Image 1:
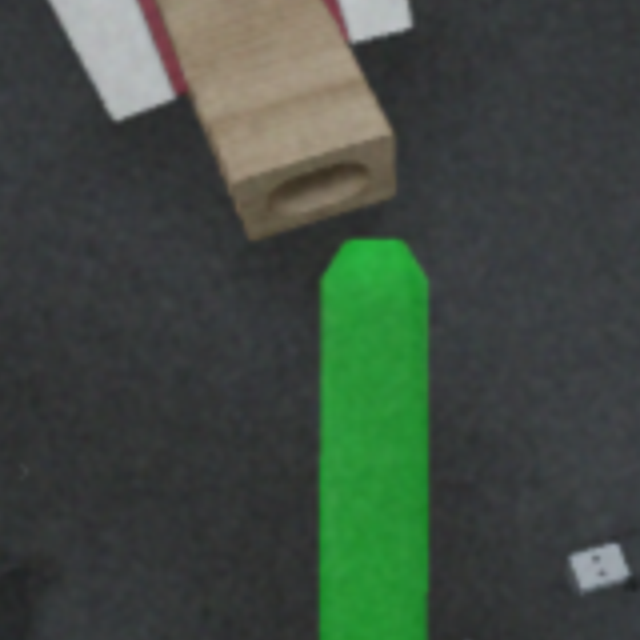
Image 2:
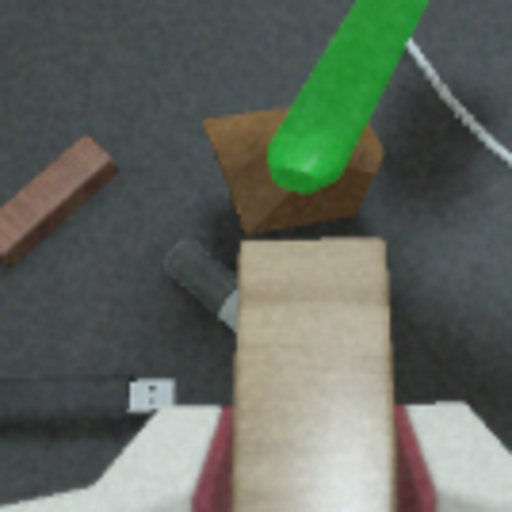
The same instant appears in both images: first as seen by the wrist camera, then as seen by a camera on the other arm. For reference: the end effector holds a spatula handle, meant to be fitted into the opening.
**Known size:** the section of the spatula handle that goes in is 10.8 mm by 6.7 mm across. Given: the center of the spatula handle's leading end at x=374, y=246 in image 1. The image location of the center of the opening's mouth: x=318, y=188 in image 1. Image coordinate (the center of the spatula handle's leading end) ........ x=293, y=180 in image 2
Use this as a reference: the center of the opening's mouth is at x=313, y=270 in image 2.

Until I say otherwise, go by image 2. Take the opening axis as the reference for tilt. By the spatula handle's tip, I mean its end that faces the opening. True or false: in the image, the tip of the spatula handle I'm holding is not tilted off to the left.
False

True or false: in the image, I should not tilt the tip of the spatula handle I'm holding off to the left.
True

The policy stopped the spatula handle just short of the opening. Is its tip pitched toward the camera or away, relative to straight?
Its tip is pitched toward the camera.
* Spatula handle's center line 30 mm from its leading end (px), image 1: x=374, y=518
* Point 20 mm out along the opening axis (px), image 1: x=379, y=331
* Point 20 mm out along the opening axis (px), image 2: x=312, y=153
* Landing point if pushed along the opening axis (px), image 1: x=337, y=163
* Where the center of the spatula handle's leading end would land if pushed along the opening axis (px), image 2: x=293, y=253
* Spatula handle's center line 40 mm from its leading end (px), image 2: x=379, y=24

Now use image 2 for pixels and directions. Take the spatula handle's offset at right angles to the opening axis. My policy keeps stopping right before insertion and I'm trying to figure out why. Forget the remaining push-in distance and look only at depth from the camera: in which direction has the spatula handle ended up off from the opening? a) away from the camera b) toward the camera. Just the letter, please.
b

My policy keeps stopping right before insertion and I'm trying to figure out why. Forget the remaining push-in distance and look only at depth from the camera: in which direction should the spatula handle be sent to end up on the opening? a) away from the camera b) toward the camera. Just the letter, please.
a

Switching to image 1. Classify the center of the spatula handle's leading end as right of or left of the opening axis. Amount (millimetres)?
Right, 3.0 mm

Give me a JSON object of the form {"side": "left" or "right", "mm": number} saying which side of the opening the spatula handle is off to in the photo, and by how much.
{"side": "right", "mm": 3.0}
